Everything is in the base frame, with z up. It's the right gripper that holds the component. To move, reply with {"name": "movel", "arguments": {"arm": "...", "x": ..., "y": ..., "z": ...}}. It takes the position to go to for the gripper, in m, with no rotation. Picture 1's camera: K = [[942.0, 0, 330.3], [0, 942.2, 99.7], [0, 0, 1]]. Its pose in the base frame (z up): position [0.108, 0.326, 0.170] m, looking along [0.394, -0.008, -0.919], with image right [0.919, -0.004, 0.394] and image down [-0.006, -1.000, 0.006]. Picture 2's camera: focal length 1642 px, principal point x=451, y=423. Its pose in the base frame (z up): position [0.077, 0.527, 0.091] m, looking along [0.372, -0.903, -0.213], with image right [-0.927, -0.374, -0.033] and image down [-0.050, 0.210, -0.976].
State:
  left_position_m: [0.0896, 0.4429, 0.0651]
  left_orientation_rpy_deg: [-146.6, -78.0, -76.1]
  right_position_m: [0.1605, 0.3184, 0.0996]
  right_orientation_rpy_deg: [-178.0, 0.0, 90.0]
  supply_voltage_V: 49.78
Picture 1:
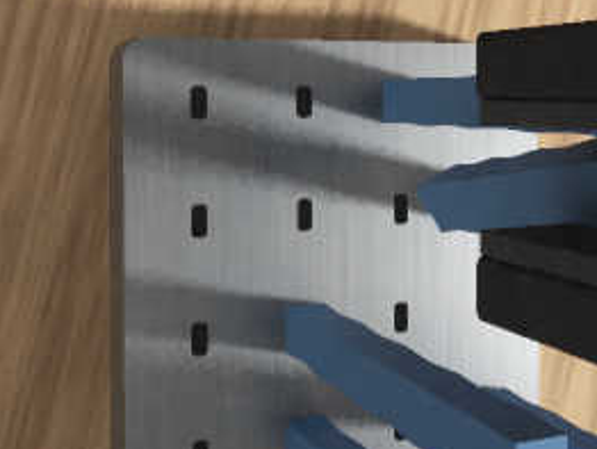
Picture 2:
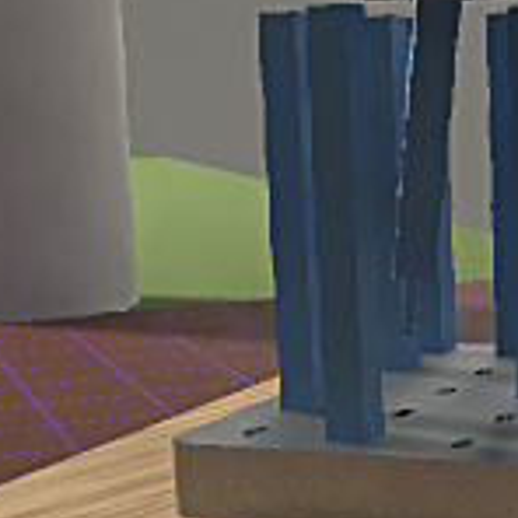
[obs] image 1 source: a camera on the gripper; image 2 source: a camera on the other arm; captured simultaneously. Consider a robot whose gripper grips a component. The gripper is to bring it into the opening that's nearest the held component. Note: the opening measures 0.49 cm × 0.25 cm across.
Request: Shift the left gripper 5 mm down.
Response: {"name": "movel", "arguments": {"arm": "left", "x": 0.0896, "y": 0.4429, "z": 0.0601}}
